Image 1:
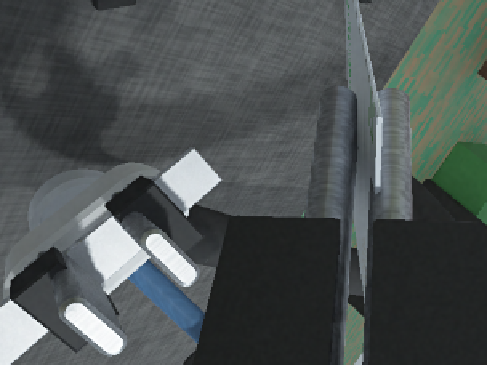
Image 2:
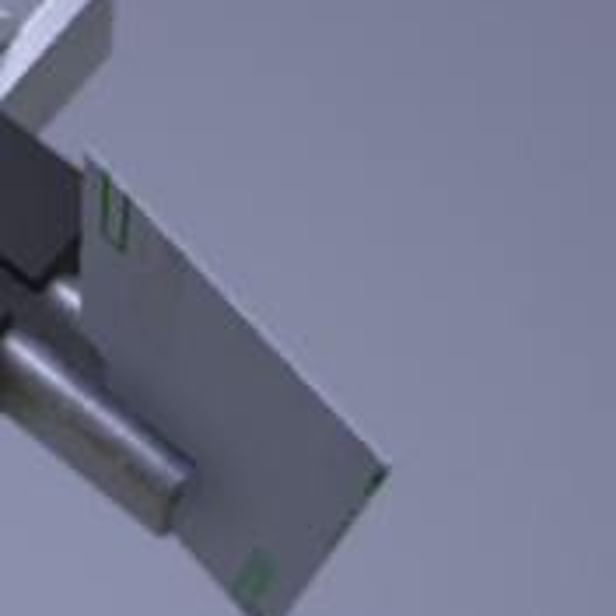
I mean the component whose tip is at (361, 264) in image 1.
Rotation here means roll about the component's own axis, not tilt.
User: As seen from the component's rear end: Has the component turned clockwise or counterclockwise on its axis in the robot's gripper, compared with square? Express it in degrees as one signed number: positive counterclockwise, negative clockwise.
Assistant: 9.2
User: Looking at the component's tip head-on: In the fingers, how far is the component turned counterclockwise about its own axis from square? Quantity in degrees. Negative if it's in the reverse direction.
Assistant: -9.2
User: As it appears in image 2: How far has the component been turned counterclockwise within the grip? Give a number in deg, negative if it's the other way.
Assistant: -9.2
